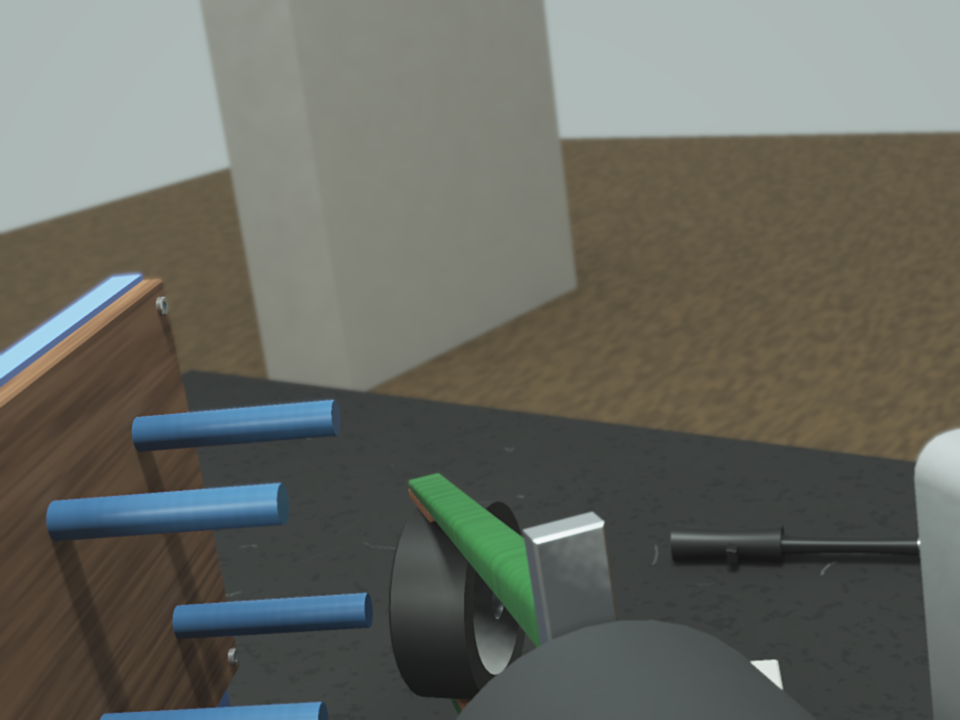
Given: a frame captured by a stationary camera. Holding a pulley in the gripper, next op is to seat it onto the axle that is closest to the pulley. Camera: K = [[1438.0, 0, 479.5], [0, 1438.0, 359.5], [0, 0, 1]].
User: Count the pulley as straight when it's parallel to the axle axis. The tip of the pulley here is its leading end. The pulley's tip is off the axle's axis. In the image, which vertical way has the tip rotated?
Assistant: Up
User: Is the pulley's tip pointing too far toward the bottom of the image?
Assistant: No
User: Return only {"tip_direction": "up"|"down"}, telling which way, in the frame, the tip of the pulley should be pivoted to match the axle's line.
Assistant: {"tip_direction": "down"}
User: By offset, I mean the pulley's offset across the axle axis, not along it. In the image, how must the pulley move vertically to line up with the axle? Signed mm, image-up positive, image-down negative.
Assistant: -2.0 mm
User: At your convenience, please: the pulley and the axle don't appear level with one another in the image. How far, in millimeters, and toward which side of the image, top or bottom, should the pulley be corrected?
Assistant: Toward the bottom, 2.0 mm
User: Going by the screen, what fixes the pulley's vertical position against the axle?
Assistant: Bring it lower
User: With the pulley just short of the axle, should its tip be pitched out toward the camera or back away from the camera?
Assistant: Out toward the camera
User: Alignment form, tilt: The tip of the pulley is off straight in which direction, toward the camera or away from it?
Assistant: The tip is off straight by 10° away from the camera.
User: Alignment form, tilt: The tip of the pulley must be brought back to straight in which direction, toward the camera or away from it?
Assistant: The tip must be brought back 10° toward the camera.
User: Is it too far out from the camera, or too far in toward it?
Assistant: Too far out from the camera, 4.1 mm.
